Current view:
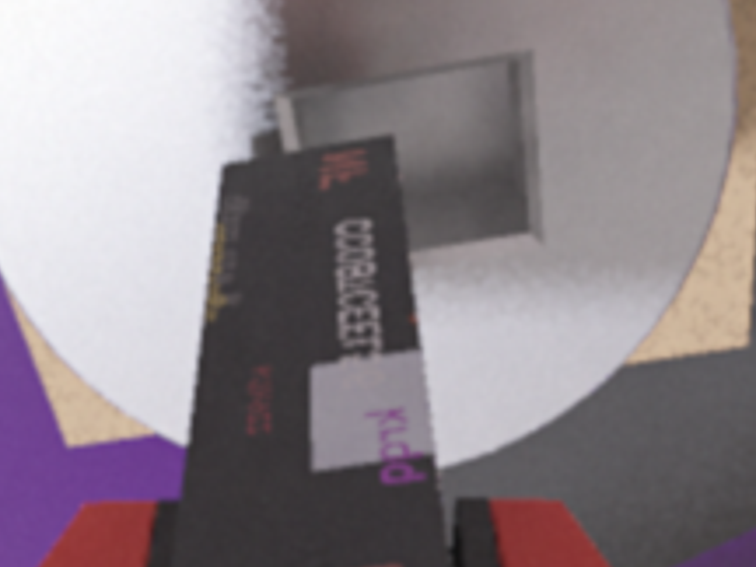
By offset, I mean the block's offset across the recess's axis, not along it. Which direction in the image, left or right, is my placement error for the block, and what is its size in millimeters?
Left, 10.4 mm

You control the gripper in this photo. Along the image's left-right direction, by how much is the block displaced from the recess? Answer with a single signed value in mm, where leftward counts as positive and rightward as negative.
+10.4 mm

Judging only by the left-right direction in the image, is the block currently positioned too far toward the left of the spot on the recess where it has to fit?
Yes
